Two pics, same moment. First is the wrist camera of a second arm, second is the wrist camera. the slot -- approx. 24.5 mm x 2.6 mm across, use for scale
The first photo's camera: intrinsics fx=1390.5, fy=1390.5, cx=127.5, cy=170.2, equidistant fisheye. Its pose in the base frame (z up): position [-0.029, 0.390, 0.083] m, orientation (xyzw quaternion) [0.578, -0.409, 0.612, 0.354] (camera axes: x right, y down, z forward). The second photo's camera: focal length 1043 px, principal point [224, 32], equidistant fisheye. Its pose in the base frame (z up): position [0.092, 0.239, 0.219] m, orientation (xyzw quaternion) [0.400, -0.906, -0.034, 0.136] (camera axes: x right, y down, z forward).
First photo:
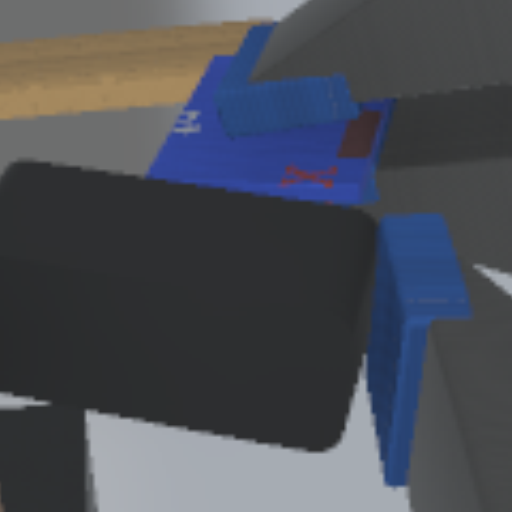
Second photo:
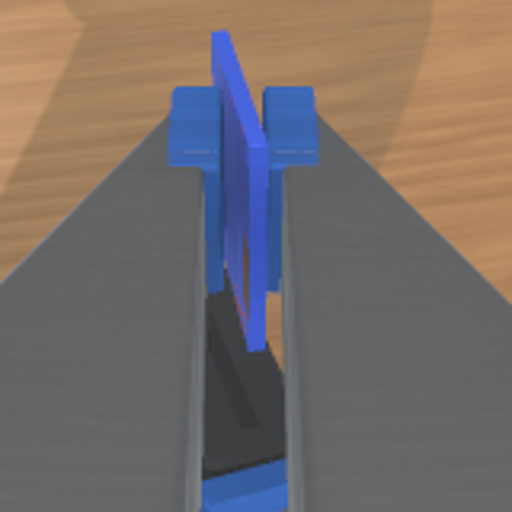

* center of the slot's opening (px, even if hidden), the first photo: [208, 252]
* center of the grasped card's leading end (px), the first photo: [250, 191]
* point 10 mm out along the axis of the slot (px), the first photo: [232, 199]
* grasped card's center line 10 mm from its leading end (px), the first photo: [269, 146]
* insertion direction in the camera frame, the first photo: [-0.30, 0.51, -0.81]
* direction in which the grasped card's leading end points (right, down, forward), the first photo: [-0.30, 0.50, -0.82]
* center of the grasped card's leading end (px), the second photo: [239, 285]
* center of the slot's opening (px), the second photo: [223, 363]
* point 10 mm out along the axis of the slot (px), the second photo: [221, 315]
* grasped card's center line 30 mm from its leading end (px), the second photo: [237, 97]
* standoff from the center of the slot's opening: 15.5 mm
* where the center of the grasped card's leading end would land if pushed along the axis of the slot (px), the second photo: [240, 361]
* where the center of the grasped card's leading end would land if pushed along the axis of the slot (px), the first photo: [213, 273]
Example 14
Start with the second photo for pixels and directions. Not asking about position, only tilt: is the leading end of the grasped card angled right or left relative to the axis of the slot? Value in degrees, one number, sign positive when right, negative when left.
-1
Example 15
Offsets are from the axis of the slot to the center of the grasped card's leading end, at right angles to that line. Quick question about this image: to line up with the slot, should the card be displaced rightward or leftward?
It should be displaced leftward.
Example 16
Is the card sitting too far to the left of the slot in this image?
No
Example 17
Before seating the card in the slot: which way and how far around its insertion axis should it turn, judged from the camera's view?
counterclockwise 7°
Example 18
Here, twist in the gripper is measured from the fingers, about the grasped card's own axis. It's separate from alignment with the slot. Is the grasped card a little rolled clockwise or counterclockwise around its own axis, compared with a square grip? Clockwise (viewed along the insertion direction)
counterclockwise
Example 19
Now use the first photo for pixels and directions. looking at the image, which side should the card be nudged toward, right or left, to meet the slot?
left
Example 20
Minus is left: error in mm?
1.3 mm
